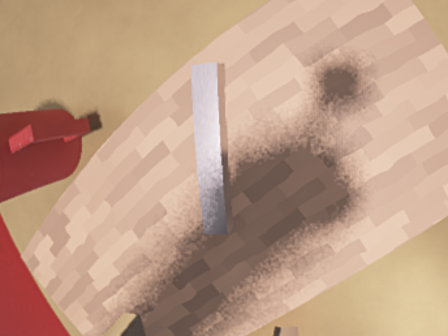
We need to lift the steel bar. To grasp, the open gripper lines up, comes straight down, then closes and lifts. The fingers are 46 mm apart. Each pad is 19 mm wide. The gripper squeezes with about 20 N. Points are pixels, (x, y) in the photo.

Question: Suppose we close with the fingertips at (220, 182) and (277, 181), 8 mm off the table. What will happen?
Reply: A finger hits the steel bar on the way in.
